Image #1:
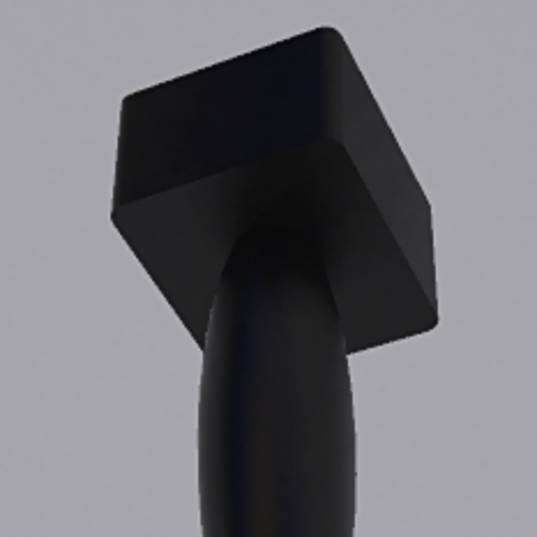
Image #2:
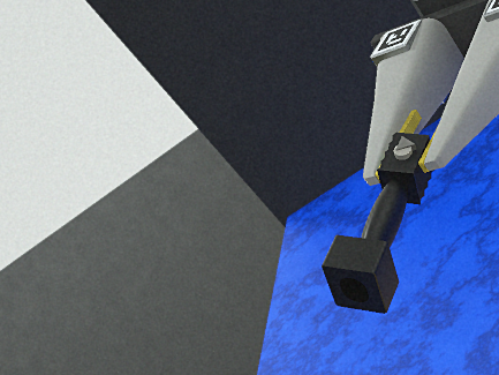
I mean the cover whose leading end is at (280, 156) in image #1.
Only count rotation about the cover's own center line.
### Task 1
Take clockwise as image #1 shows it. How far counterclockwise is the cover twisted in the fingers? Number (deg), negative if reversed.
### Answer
24

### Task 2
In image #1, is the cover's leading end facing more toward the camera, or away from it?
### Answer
away

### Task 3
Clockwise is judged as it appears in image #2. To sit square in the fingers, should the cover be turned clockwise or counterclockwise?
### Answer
counterclockwise

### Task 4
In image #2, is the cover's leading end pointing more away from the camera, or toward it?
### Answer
toward
